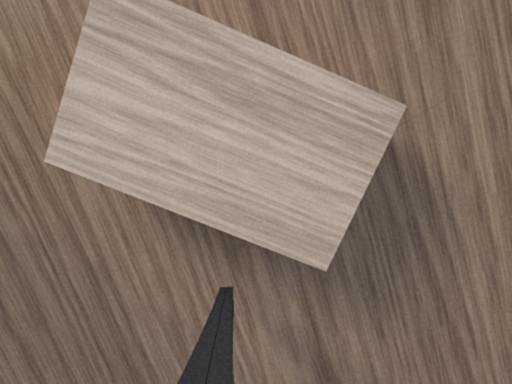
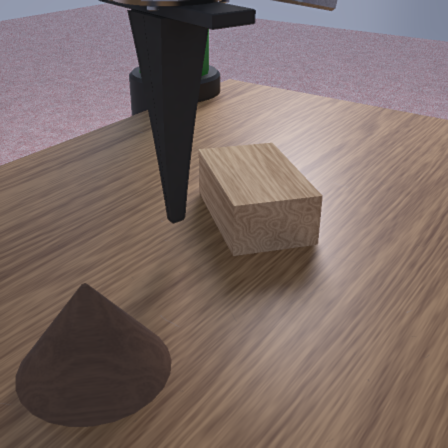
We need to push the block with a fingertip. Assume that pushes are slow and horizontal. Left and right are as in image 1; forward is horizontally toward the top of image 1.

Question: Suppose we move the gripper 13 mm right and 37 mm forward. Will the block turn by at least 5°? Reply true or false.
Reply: true

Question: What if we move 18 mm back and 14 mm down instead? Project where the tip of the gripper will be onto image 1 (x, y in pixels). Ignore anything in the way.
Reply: (230, 321)

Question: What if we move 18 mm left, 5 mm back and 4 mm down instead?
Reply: (177, 301)

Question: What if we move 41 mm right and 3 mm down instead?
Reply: (346, 291)
